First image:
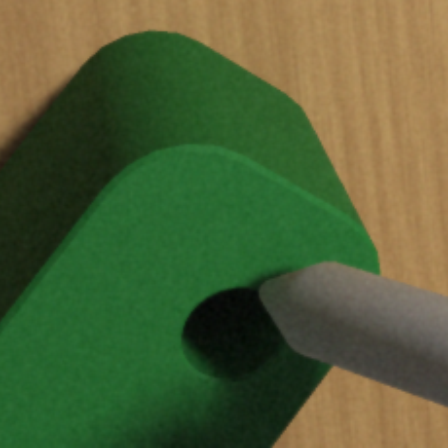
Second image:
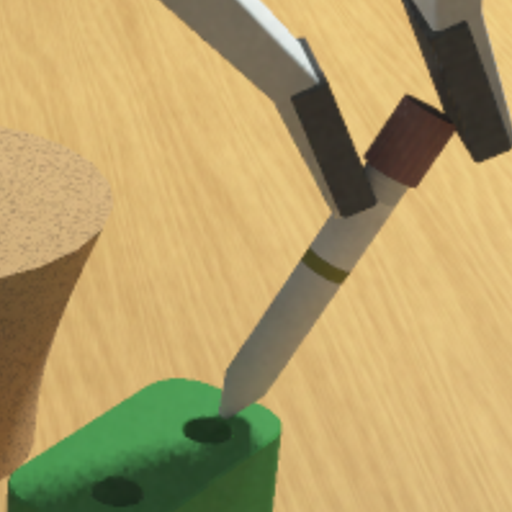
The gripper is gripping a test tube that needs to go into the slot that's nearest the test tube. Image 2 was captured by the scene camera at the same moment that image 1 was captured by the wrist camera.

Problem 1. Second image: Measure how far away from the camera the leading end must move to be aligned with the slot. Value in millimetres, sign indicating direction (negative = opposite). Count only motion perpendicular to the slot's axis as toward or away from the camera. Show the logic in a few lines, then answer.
The second image: leading end at [223, 415], slot at [207, 429]
The first image: leading end at [268, 290], slot at [233, 334]
Let g be the gap along the axis, d the offset away from the second image's camera, and s the offset to the right in the second image
s ≈ 3.1 mm
In the second image it looks 3.4 mm out along the axis: 0.85 g + 0.52 d = 3.4
In the first image it looks -3.2 mm out along the axis: 0.48 g - 0.83 d + 0.29 s = -3.2
Solving: g = 0.7 mm, d = 5.4 mm
=> -5.4

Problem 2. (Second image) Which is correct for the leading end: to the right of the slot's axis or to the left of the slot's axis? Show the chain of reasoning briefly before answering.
Leading end at [223, 415], slot at [207, 429]
Gap along the axis ≈ 0.7 mm
Pushed straight in, it lands at [222, 418]
Its miss has a component of 14.7 px to the right
Scale that way ≈ 4.82 px/mm
Offset = 14.7 / 4.82 = 3.0 mm
=> Right

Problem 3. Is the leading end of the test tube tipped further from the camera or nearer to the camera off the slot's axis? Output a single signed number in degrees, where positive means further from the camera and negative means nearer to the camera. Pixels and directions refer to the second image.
-11

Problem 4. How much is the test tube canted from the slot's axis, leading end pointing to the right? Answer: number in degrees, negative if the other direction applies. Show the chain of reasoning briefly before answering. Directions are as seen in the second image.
Leading end at [223, 415]
50 mm back along its center line: [355, 221]
If it were straight, that would be at [242, 203]
The difference has a component of 116.1 px to the right
At about 5.13 px/mm, that's 116.1 / 5.13 = 22.6 mm
Its rear end leans asin(22.6 / 50) = 27° that way, so its leading end points to the left
=> -27
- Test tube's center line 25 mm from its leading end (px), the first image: [425, 343]
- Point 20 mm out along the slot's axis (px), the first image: [261, 429]
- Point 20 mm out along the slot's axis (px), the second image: [214, 347]
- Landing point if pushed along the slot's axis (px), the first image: [267, 288]

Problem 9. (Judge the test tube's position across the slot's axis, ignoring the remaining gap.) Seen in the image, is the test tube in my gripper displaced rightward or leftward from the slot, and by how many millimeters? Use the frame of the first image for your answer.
Rightward, 4.7 mm

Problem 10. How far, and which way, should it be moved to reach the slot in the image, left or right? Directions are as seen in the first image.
4.7 mm left
